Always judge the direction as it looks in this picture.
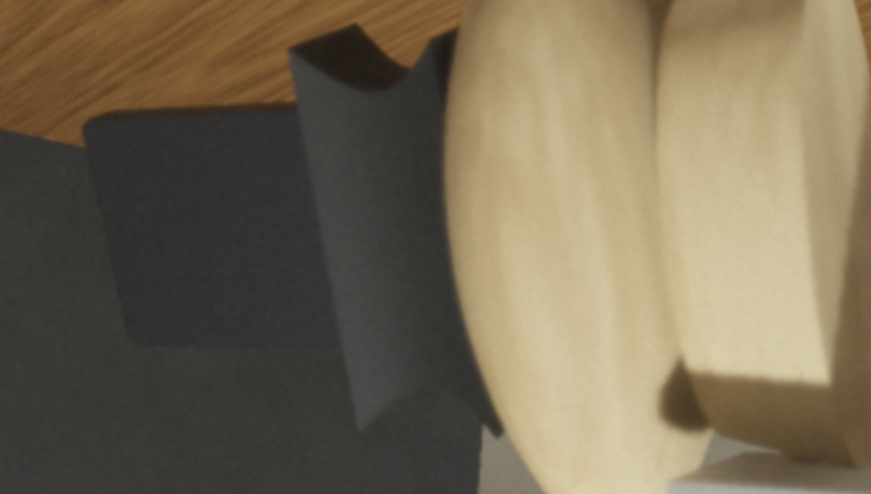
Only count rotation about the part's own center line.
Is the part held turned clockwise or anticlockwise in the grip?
Anticlockwise

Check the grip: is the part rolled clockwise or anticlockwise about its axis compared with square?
Anticlockwise
